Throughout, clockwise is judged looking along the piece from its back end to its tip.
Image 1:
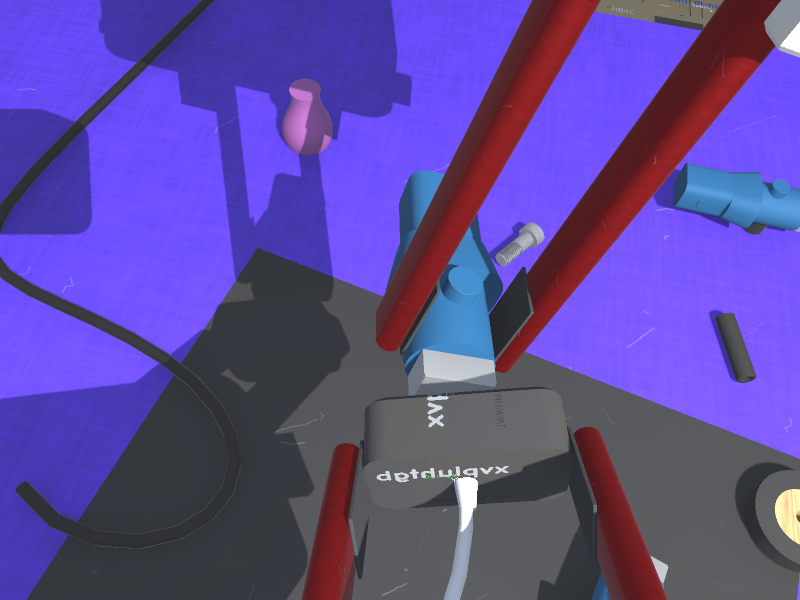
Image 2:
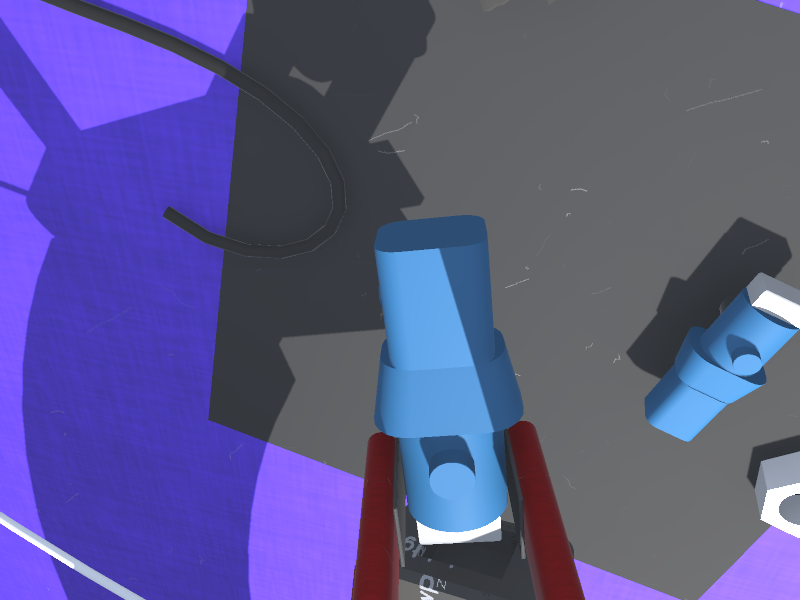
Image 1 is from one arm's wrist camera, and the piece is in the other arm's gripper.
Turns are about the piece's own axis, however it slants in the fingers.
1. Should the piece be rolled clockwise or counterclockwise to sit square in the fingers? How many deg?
counterclockwise, 2 degrees
